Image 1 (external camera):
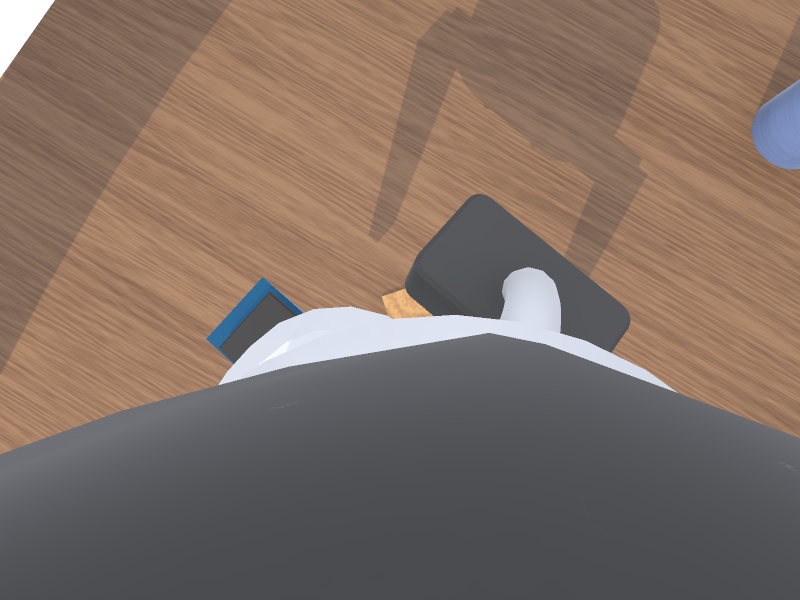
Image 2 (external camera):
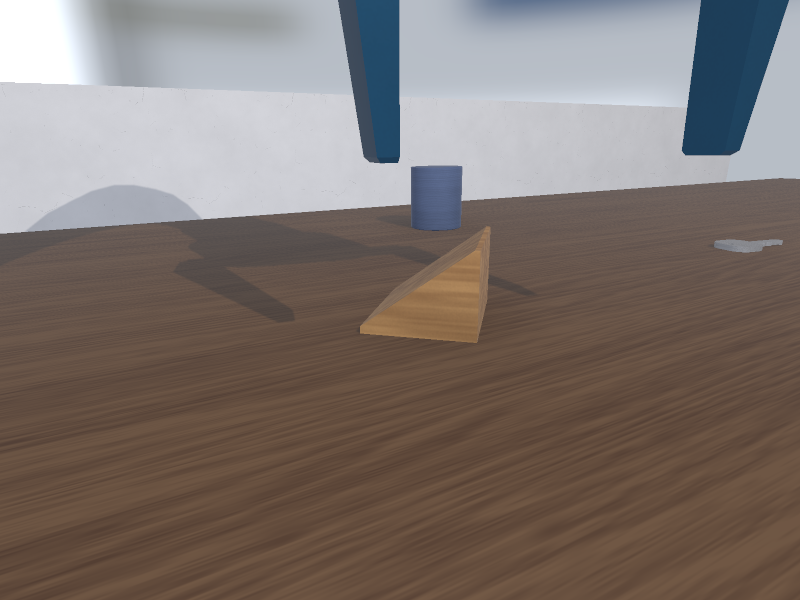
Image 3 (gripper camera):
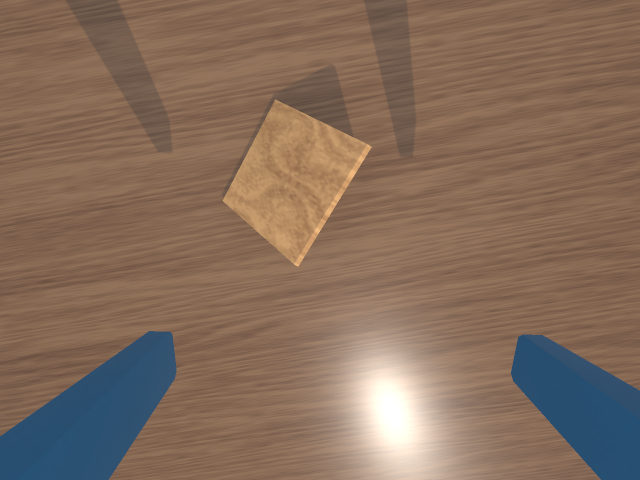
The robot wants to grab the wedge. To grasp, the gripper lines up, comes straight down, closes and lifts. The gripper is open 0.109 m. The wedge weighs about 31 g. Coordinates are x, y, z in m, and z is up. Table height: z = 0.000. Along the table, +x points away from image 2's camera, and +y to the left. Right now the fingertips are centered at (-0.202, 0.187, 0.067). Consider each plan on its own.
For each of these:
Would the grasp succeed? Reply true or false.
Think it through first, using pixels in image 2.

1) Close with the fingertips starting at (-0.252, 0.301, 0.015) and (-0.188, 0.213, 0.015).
Open fingertips: (140, 391) and (467, 304)
Their height above the table: 0.015 m
Way in: a finger hits the wedge at (476, 249).
Answer: false

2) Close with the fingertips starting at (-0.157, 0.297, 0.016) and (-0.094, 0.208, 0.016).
Open fingertips: (265, 281) and (452, 249)
Their height above the table: 0.016 m
Way in: clear.
Between the pads: nothing. They close 0.012 m short of it.
Answer: false
